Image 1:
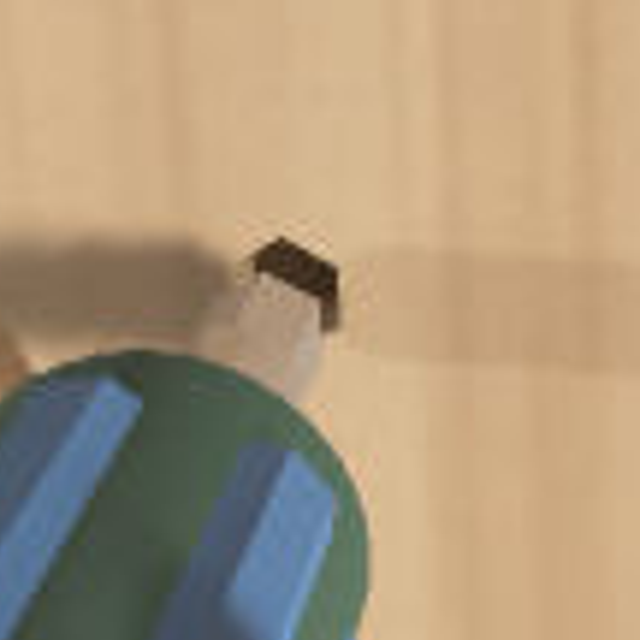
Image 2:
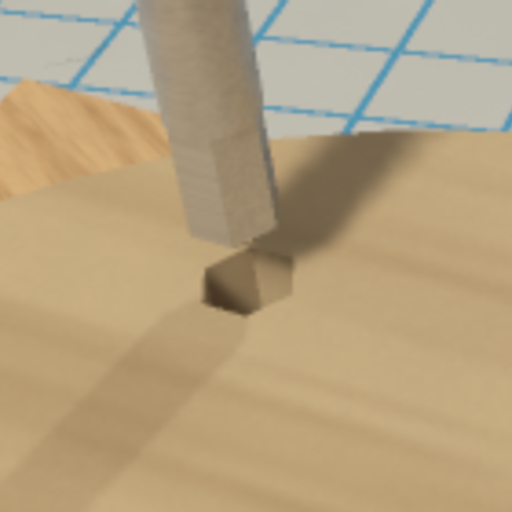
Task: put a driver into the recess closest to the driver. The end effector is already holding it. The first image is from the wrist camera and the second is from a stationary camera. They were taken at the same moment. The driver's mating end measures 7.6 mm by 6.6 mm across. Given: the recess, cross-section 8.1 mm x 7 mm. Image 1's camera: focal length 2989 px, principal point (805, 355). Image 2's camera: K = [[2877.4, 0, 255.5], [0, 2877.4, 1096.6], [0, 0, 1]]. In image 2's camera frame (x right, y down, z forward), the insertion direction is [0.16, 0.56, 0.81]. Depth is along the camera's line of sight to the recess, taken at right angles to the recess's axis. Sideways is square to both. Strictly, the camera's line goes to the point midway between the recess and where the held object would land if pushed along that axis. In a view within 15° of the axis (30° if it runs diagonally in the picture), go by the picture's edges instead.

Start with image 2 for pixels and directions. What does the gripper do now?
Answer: It's lined up and straight, so guide it straight in.
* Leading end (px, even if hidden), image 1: (269, 327)
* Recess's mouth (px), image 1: (284, 296)
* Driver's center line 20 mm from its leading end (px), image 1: (207, 448)
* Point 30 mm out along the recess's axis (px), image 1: (194, 478)
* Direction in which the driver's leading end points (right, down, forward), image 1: [0.00, -0.35, 0.94]
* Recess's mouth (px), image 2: (248, 281)
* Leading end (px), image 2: (235, 220)
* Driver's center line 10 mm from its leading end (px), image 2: (212, 107)
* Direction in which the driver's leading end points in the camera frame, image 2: [0.16, 0.57, 0.81]
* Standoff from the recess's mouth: 5.8 mm
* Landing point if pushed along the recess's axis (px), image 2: (247, 281)
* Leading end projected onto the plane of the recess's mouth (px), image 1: (284, 296)

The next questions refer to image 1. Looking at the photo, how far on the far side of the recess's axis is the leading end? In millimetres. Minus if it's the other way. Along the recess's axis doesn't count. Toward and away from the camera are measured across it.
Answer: 0.0
